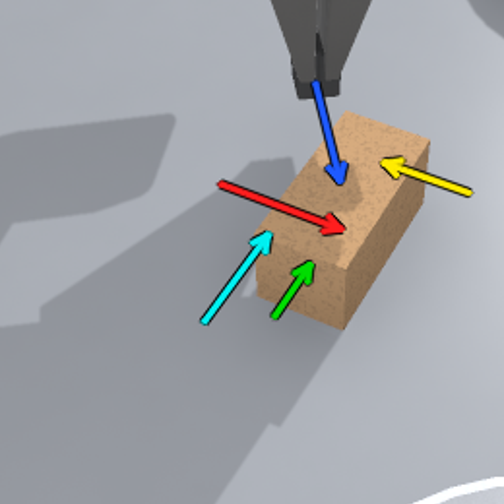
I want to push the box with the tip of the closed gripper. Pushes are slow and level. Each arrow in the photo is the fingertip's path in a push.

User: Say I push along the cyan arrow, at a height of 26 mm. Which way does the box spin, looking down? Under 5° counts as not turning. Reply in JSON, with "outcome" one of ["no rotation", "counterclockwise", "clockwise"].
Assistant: {"outcome": "clockwise"}
